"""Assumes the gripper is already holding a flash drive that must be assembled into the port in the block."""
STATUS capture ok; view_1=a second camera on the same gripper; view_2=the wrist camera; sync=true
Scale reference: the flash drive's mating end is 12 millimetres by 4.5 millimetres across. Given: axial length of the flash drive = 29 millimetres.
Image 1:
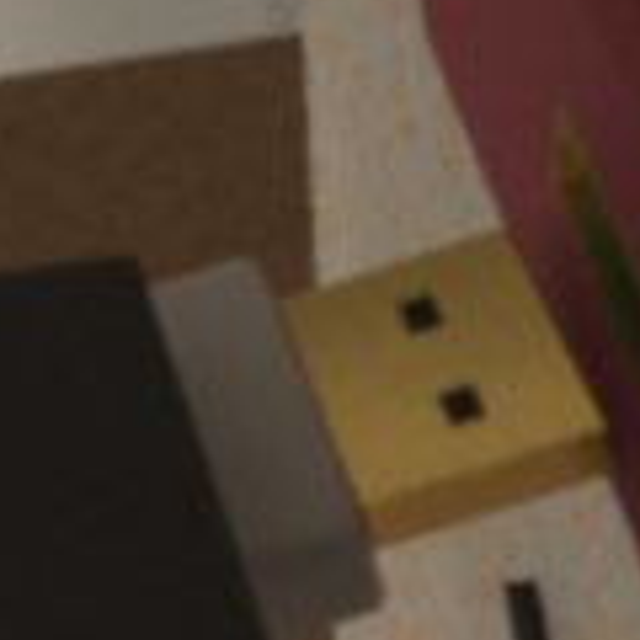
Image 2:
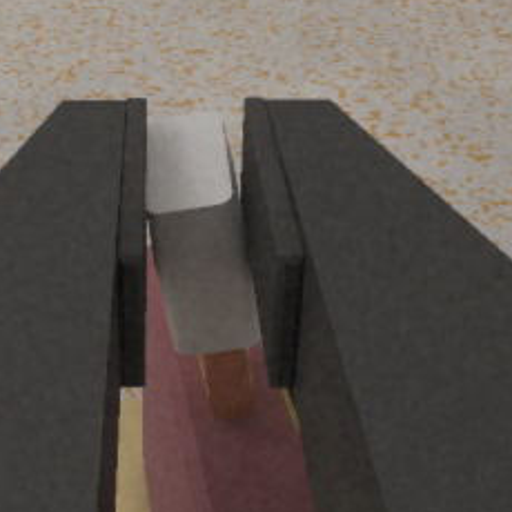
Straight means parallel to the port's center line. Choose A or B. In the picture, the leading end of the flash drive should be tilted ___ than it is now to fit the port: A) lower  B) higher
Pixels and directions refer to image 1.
A
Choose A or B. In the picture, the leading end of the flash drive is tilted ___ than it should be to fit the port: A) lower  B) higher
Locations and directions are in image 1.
B
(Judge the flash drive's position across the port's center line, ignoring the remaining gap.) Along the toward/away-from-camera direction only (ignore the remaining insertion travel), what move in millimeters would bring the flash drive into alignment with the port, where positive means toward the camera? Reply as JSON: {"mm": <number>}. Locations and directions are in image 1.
{"mm": 7.3}
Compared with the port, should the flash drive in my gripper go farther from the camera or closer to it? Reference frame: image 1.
It should go closer to the camera.
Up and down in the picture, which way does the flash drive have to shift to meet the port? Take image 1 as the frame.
Up
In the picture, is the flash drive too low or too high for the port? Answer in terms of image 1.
It's too low in the picture.
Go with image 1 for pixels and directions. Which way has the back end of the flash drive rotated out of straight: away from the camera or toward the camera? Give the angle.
Away from the camera, 6°
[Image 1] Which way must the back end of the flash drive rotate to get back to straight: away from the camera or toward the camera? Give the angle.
Toward the camera, 6°
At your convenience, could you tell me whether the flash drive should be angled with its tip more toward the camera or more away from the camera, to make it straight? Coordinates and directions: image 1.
Away
